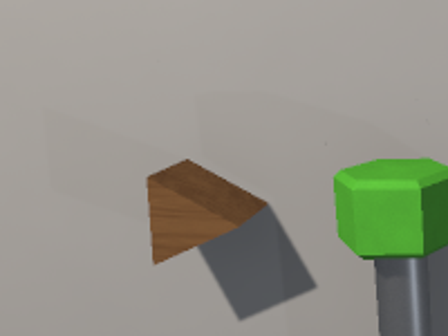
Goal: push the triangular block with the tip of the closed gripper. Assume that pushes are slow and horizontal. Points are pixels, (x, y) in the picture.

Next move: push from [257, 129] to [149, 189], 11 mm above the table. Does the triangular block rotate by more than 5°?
Yes.
